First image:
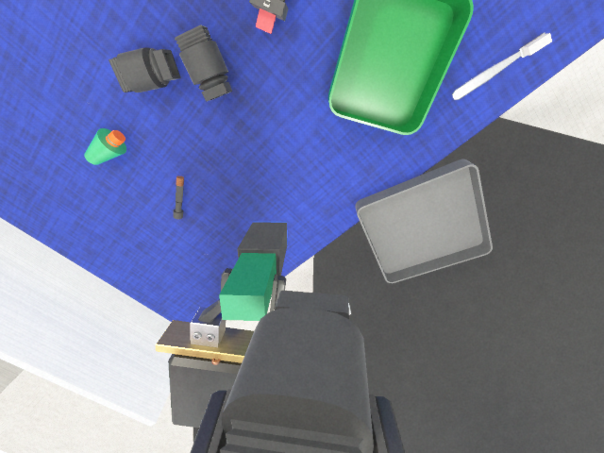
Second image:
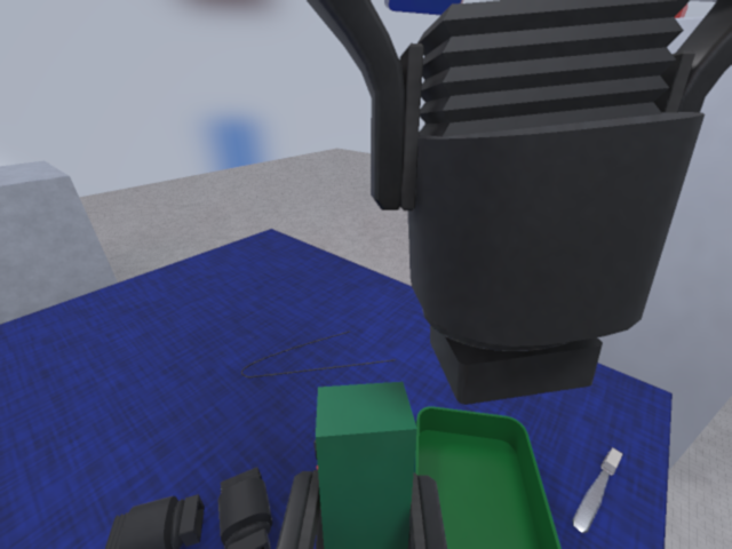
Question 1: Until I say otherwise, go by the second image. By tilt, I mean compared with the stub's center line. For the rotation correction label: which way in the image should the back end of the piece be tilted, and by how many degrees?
Right, 4°
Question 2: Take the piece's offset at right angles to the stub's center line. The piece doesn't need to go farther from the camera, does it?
No, it doesn't.
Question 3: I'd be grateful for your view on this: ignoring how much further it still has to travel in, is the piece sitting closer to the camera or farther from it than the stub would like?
farther
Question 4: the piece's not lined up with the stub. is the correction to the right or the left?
to the left
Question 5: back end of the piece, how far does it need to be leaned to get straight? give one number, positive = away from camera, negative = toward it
+4°
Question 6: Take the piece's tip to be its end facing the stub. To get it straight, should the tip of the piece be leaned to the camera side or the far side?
Lean it 4° to the camera side.
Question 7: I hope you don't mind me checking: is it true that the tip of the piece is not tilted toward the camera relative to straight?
Yes
